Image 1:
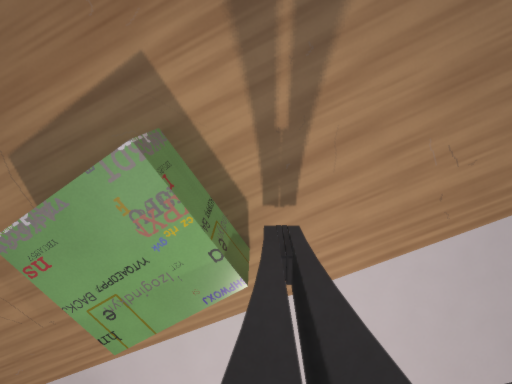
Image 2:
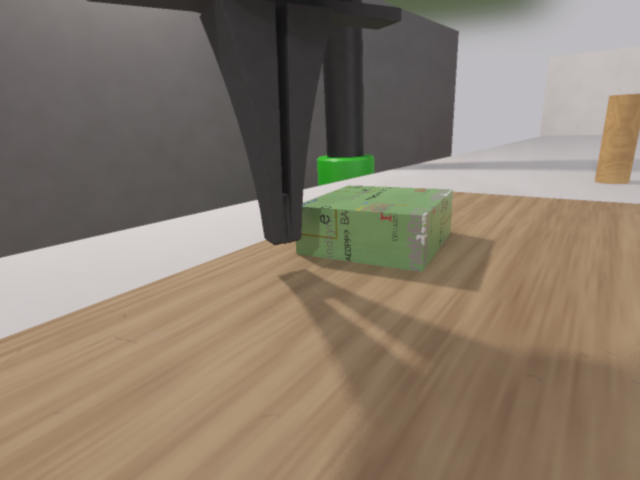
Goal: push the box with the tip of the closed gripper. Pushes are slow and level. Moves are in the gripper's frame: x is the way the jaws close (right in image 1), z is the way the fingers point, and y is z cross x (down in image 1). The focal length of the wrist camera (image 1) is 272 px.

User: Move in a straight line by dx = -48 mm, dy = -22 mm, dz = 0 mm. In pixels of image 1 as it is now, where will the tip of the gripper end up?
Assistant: (164, 191)

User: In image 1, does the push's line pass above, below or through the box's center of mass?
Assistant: Above it

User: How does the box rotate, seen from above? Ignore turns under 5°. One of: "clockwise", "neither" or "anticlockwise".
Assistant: anticlockwise

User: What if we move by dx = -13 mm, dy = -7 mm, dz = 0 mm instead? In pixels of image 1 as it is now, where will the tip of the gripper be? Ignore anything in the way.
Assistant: (251, 222)
